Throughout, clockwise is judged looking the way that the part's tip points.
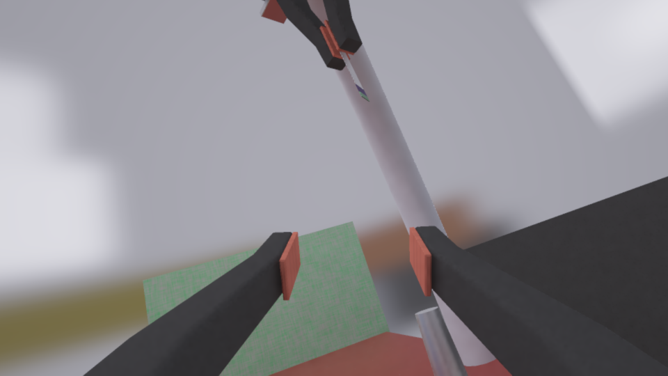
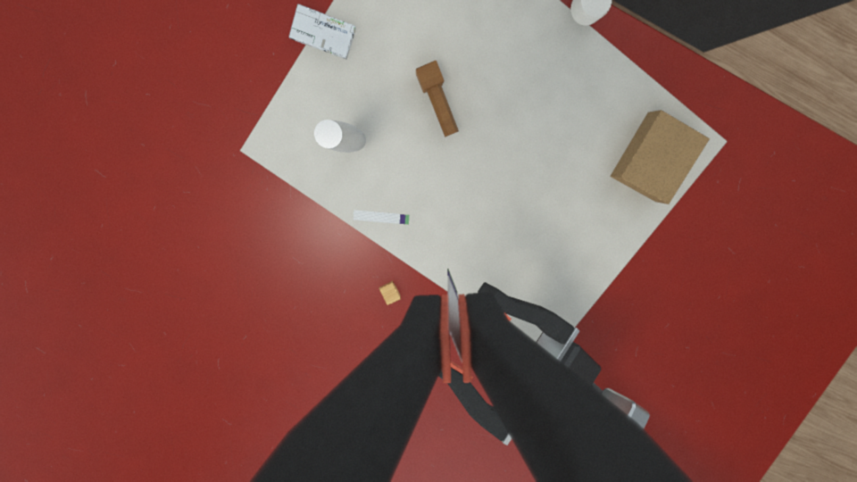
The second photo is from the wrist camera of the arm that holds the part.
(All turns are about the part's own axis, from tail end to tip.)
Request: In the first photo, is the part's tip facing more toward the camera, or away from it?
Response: Toward
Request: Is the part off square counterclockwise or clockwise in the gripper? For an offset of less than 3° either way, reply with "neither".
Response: Counterclockwise
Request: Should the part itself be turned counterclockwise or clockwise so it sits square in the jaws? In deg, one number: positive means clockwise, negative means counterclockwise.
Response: 18
